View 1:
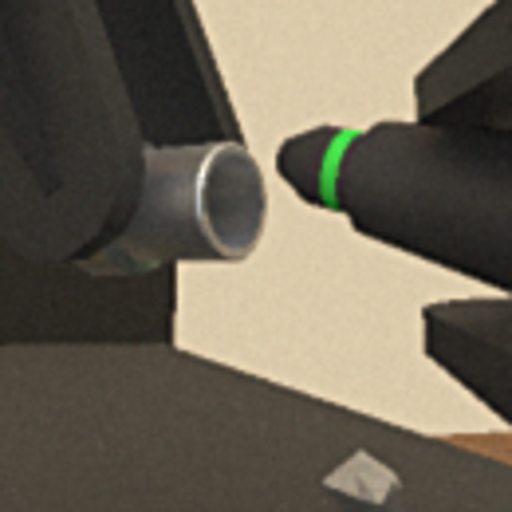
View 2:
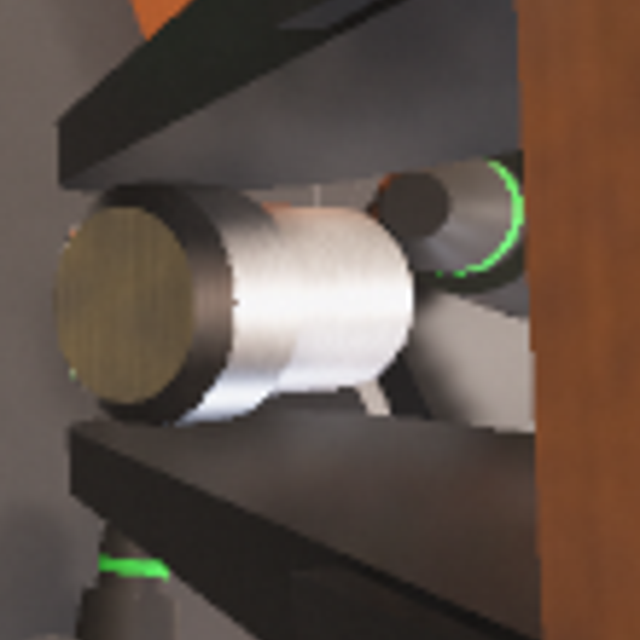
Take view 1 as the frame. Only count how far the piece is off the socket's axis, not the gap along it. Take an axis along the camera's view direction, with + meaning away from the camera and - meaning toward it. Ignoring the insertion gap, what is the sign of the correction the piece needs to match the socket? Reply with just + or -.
-
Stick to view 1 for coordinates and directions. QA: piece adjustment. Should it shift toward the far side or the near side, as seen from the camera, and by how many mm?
Near side, 7.5 mm
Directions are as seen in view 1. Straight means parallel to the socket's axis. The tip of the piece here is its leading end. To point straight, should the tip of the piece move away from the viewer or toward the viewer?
toward
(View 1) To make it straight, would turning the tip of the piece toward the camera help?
Yes
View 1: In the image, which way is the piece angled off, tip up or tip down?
Tip up
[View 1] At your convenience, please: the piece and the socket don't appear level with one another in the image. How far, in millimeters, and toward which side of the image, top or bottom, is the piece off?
Toward the top, 5.2 mm
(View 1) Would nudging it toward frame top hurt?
Yes
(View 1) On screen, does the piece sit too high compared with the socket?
Yes
